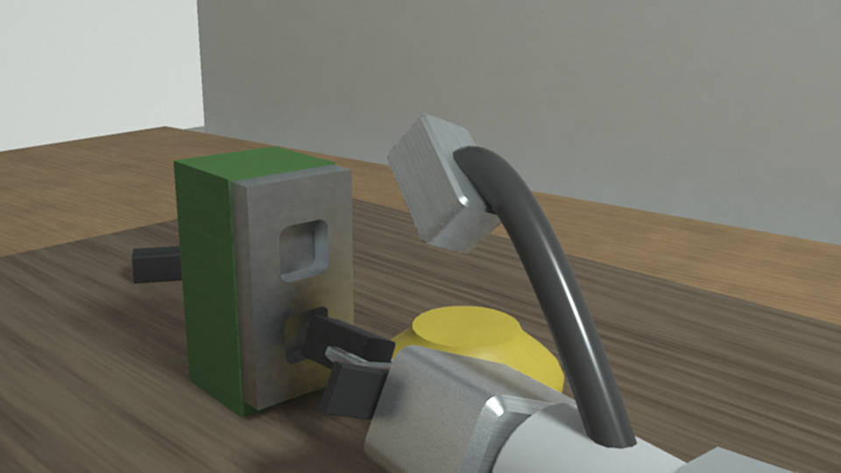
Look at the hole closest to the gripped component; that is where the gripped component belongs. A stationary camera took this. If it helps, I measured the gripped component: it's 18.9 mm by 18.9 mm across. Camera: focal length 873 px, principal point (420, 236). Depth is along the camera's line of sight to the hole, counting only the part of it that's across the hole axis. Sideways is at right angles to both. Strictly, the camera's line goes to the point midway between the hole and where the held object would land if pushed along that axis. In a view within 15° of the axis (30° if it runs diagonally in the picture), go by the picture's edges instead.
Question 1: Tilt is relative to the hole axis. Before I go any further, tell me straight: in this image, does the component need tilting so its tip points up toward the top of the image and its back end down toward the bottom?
Yes
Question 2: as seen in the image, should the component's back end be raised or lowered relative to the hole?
it should be lowered.
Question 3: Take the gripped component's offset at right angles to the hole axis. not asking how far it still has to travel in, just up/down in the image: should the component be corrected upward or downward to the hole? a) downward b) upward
a
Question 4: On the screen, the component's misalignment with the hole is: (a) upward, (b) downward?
(a) upward
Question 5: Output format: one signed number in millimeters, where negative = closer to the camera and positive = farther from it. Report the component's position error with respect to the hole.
2
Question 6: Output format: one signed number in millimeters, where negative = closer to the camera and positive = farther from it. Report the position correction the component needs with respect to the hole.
-2
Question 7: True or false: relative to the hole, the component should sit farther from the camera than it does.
False
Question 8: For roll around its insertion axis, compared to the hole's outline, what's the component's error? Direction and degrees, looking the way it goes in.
Clockwise 24°
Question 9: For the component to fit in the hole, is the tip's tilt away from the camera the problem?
No
